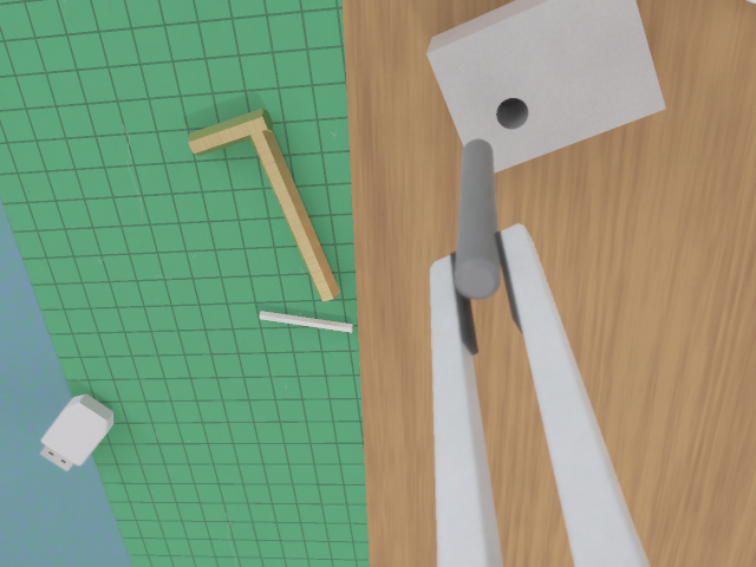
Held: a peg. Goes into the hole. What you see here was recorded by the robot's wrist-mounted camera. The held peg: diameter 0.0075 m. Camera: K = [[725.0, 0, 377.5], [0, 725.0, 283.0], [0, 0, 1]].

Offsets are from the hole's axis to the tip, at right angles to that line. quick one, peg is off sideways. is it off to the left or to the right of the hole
to the left
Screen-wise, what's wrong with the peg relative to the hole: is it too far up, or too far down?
It's too far down on the screen.
